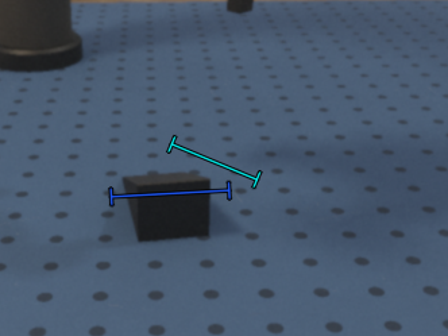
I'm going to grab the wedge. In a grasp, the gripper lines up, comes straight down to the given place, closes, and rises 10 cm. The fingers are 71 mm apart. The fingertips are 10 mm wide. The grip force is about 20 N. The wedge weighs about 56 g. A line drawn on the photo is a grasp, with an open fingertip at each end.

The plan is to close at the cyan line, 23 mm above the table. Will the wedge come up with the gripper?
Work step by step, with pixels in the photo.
Open fingertips: (171, 144) and (256, 179)
Way in: clear.
Between the pads: nothing. They close 12 mm short of it.
Answer: No.
